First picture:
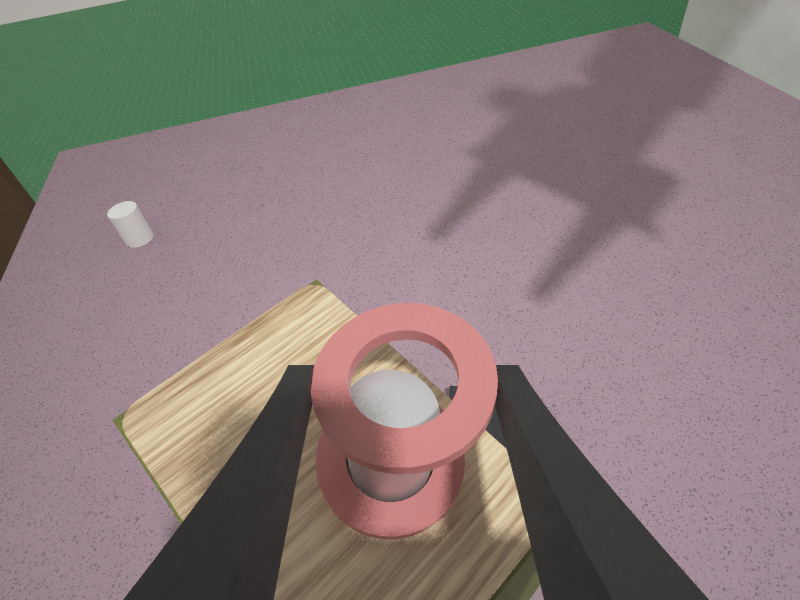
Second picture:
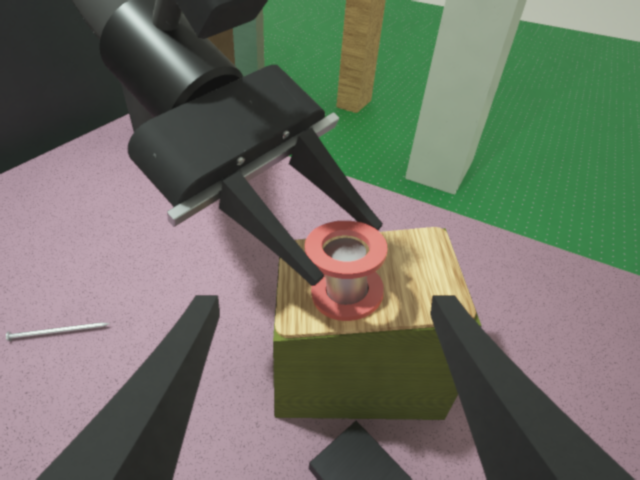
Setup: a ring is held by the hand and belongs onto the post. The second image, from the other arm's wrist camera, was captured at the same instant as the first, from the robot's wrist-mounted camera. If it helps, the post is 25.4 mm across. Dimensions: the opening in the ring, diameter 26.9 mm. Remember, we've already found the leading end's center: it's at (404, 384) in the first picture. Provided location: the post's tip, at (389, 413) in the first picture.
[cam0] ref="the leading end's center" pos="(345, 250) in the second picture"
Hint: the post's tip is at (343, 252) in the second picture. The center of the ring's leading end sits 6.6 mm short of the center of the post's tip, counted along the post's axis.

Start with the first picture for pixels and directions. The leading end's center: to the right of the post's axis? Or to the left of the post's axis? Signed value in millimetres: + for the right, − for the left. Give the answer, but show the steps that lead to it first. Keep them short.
Leading end at (404, 384), post at (389, 413)
Gap along the axis ≈ 6.6 mm
Pushed straight on, it lands at (403, 396)
Its miss has a component of 13.5 px to the right
Scale that way ≈ 3.91 px/mm
Offset = 13.5 / 3.91 = 3.5 mm
So: 3.5

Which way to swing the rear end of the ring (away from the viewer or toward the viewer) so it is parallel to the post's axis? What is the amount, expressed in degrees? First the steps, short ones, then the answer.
Leading end at (404, 384)
10 mm back along its center line: (400, 363)
If it were straight, that would be at (404, 364)
The difference has a component of 1.7 px away from the viewer
At about 3.79 px/mm, that's 1.7 / 3.79 = 0.4 mm
Its rear end leans asin(0.4 / 10) = 2° that way, so its leading end points toward the viewer
So: 2° toward

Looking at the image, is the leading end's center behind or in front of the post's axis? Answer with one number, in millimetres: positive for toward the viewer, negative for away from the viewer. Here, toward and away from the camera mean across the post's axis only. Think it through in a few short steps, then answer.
The first picture: leading end at (404, 384), post at (389, 413)
The second picture: leading end at (345, 250), post at (343, 252)
Let g be the gap along the axis, d the offset away from the first picture's camera, and s the offset to the right in the first picture
s ≈ 3.5 mm
In the first picture it looks 7.1 mm out along the axis: 0.4 g + 0.92 d - 0.03 s = 7.1
In the second picture it looks 0.7 mm out along the axis: 0.73 g - 0.49 d - 0.49 s = 0.7
Solving: g = 6.6 mm, d = 4.9 mm
So: -4.9
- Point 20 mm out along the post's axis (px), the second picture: (341, 225)
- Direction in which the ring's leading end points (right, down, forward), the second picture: [0.01, 0.77, 0.63]
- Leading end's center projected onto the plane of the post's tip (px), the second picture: (346, 259)

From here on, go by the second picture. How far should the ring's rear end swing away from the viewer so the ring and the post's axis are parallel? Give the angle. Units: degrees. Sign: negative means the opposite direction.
-2

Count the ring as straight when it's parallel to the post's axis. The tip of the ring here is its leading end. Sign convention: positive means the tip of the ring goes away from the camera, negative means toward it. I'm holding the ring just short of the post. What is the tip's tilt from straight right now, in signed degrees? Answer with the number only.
-2

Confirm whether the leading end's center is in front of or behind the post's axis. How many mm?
6.0 mm in front

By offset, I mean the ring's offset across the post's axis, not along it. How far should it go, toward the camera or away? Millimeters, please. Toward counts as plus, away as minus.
-6.0 mm
